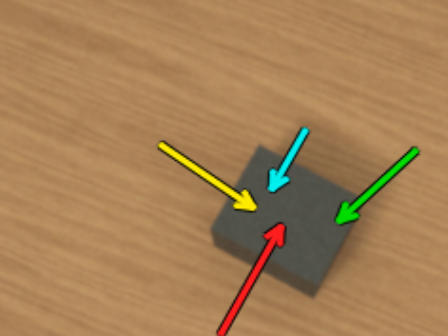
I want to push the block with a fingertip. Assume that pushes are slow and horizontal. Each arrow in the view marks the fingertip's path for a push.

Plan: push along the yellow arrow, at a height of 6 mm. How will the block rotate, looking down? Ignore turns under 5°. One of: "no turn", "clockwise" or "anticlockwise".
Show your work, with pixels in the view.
The push goes from (161, 145) to (253, 207).
In the view, it goes mostly right.
The center of mass is at (286, 223). Projected to the push's height, it's at (286, 229).
The push's line passes through the center of mass.
Pushing right, through the center of mass, slides it with almost no turn.
Answer: no turn
